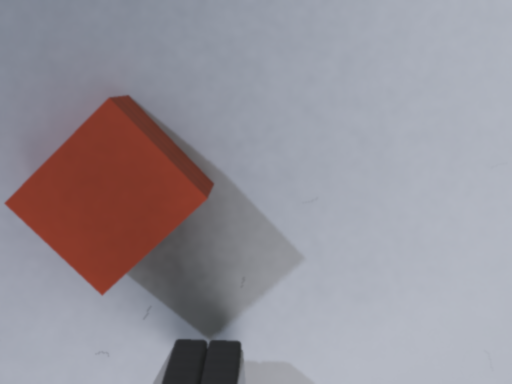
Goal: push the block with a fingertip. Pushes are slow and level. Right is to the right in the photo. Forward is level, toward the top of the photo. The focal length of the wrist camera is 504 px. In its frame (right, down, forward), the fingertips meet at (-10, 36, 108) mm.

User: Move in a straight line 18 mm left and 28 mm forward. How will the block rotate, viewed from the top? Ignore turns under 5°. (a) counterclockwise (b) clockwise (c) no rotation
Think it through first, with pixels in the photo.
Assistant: The push goes from (208, 357) to (116, 230).
In the photo, it goes mostly up.
The center of mass is at (115, 192).
The push's line passes left of the center of mass.
Pushing up, left of the center of mass, turns it clockwise.
Answer: b

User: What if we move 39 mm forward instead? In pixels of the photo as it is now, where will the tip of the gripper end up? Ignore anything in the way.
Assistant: (204, 176)
